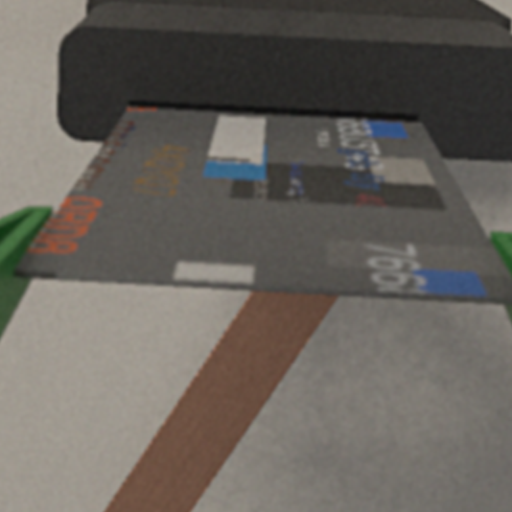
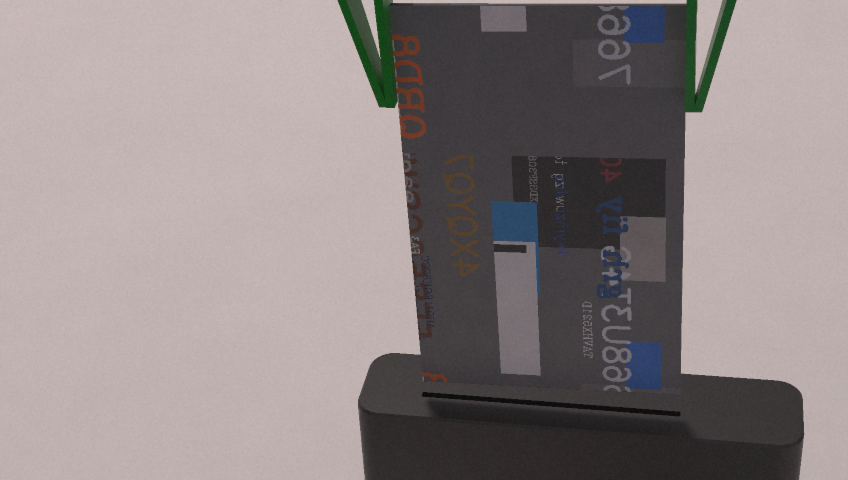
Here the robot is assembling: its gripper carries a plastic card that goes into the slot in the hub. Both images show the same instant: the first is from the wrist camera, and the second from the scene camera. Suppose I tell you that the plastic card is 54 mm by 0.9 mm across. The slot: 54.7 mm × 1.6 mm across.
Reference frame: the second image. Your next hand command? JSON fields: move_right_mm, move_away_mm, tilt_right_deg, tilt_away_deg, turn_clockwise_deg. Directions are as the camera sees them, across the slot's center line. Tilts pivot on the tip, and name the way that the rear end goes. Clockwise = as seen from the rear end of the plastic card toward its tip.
{"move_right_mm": -0.1, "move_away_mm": 0.2, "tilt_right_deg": 1, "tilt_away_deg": -1, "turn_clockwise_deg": 0}
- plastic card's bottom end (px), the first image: (275, 117)
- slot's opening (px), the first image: (273, 111)
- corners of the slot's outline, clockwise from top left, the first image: (132, 100), (415, 113), (414, 122), (132, 108)
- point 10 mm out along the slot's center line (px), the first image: (274, 123)
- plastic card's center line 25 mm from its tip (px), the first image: (273, 150)
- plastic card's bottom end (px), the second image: (549, 387)
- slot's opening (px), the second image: (549, 404)
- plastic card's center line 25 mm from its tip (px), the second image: (545, 287)
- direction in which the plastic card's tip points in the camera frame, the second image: [0.08, 0.86, 0.51]
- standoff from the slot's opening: 5 mm
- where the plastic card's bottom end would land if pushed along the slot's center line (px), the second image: (549, 404)
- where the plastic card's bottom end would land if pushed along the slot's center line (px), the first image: (274, 112)
